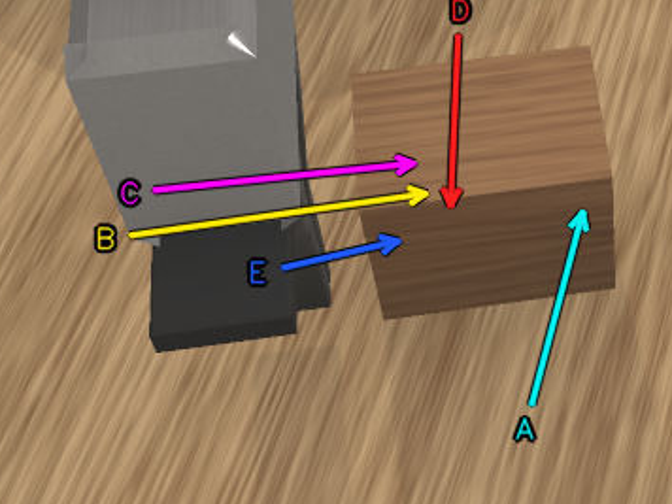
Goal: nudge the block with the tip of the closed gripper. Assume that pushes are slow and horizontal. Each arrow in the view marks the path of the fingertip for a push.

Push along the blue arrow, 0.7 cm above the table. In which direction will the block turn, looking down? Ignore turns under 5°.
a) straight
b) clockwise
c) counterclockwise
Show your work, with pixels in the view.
The push goes from [283, 267] to [397, 241].
In the view, it goes mostly right.
The center of mass is at [485, 183]. Projected to the push's height, it's at [490, 219].
The push's line passes through the center of mass.
Pushing right, through the center of mass, slides it with almost no turn.
Answer: a
